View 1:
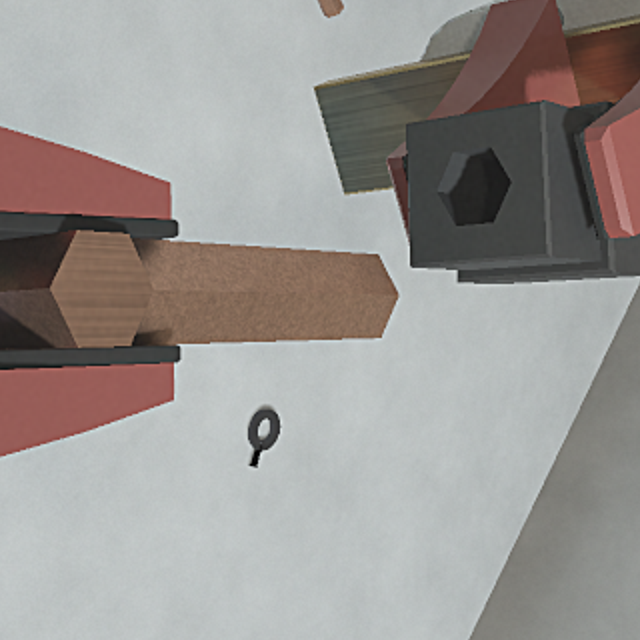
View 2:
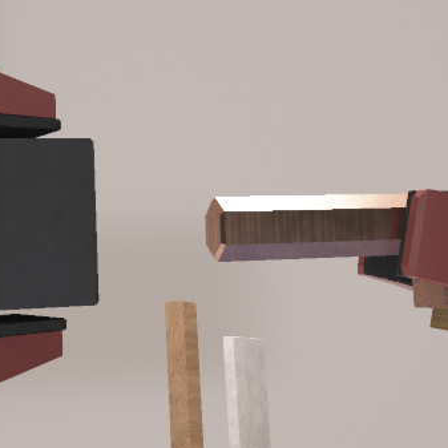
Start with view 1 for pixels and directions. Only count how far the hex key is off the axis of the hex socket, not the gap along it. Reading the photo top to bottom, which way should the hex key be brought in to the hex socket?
Toward the top
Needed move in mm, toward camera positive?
-1.2 mm
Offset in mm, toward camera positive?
1.2 mm
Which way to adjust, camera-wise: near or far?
Far.
